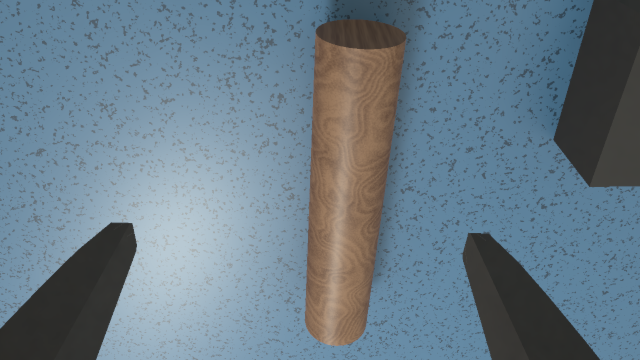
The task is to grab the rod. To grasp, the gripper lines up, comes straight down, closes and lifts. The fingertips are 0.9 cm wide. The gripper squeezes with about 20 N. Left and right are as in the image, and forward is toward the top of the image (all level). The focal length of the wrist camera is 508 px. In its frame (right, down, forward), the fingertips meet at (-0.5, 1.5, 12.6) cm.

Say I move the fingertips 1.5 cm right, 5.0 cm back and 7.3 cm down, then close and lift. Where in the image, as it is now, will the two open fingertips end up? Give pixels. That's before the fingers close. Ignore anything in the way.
(246, 210) and (439, 215)

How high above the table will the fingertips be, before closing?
1.9 cm

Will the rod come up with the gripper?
Yes

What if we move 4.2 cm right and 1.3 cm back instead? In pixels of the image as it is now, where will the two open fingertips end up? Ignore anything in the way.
(306, 271) and (615, 279)

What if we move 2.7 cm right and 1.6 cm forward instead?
(240, 179) and (593, 190)

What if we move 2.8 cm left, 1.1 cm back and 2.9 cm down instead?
(78, 199) and (347, 207)

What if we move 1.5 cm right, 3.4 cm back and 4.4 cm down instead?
(234, 224) and (462, 231)

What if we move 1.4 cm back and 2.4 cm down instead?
(167, 218) and (438, 226)

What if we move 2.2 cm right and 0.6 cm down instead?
(228, 217) and (544, 227)
